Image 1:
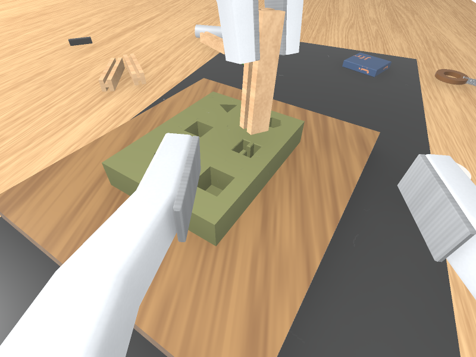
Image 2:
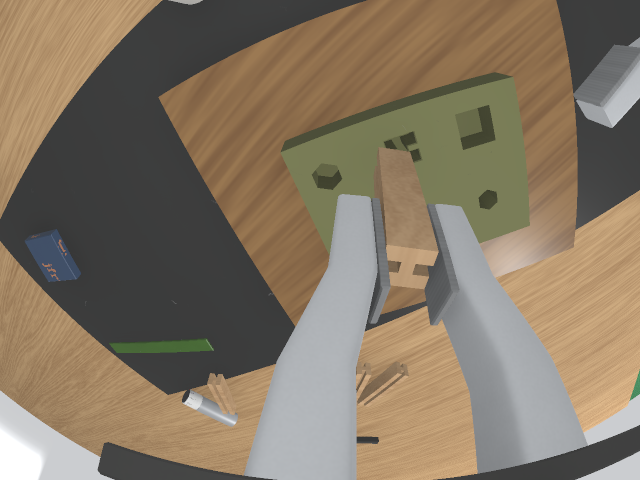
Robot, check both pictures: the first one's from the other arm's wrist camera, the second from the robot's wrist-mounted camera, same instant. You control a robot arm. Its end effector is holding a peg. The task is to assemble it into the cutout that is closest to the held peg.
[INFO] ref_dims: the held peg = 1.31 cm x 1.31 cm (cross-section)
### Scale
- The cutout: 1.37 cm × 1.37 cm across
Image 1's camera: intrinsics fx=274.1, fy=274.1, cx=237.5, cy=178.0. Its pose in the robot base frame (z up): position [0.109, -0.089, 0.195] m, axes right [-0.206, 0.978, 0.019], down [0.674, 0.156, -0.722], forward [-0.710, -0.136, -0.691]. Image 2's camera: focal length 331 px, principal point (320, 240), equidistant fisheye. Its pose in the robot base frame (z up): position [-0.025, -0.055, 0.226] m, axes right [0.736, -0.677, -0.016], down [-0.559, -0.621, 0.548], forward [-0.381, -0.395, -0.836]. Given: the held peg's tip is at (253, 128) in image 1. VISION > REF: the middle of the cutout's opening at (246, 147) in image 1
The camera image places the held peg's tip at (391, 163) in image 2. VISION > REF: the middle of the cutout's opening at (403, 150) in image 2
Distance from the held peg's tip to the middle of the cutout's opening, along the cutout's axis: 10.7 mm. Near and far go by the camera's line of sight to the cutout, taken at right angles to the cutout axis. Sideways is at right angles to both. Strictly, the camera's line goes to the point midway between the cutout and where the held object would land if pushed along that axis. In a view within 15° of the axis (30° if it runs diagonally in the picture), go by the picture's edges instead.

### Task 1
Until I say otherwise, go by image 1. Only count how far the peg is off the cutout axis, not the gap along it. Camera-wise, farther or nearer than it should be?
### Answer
Farther
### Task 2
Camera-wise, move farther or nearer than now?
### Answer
Nearer
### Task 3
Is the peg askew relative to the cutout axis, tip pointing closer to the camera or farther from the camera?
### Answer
Closer
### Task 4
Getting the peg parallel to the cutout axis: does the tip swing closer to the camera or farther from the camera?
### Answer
Farther
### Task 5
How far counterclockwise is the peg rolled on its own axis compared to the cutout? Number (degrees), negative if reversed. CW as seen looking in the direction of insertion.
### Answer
-27
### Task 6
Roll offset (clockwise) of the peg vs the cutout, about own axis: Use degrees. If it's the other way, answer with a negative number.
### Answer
27
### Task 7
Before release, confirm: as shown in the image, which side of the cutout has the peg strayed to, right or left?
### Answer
Right
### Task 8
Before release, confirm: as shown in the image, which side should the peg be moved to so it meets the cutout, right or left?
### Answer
Left
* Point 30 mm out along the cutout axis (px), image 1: (249, 105)
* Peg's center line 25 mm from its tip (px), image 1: (258, 88)
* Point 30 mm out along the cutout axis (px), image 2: (420, 176)
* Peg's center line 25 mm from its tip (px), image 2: (396, 193)
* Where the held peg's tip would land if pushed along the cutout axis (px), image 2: (387, 155)
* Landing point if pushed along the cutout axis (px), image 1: (252, 142)
